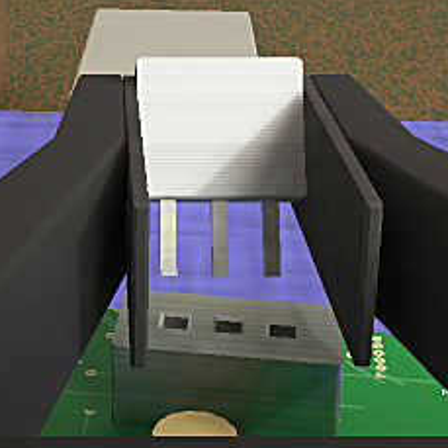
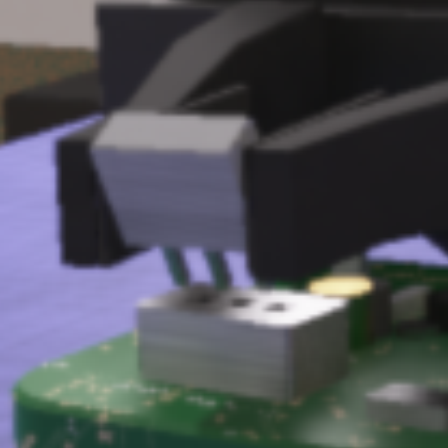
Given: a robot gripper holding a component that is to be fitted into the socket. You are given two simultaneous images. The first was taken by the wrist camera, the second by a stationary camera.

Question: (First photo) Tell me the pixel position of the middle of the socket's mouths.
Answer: (228, 324)
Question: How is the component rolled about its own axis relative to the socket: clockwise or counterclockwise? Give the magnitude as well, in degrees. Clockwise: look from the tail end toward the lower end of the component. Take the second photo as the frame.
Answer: 9 deg counterclockwise
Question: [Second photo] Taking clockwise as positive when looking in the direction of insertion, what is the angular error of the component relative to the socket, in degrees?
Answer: -9°
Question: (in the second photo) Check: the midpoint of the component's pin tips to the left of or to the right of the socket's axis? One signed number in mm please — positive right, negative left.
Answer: -1.6
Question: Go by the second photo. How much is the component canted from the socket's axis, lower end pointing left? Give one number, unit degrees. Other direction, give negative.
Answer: -13
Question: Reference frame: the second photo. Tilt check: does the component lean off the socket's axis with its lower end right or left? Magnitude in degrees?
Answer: 13 deg right
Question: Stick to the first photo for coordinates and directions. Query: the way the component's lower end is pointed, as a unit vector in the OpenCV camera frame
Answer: [0.00, 0.98, -0.19]
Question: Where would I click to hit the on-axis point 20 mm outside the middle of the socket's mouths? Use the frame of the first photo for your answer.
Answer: (235, 127)
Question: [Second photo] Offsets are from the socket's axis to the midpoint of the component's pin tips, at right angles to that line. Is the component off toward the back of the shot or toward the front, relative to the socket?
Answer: Toward the front
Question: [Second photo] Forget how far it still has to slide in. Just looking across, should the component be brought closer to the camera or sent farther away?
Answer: farther away
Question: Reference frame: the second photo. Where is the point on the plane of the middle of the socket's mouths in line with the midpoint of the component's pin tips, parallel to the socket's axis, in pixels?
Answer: (226, 312)
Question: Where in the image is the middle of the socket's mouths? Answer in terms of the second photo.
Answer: (240, 302)
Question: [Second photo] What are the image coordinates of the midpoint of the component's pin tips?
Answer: (225, 285)
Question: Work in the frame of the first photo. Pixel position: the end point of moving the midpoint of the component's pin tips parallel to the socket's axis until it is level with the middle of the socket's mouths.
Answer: (219, 303)
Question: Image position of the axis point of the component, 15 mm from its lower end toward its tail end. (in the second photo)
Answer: (186, 177)
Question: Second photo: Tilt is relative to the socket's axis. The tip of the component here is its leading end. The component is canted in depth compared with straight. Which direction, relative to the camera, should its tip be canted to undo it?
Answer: Toward the camera
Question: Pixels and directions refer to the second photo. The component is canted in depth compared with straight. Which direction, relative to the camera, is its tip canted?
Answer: Away from the camera
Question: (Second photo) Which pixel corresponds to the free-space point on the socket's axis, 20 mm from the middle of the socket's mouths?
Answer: (232, 123)
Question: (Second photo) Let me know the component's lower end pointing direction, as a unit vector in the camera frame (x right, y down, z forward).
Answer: [0.20, 0.82, 0.53]
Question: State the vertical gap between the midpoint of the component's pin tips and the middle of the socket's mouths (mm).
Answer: 3.0
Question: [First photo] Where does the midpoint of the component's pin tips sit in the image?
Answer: (220, 276)
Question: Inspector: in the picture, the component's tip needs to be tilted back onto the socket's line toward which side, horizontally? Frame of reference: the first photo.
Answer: Left
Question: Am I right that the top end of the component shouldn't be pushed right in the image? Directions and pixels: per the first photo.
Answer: No
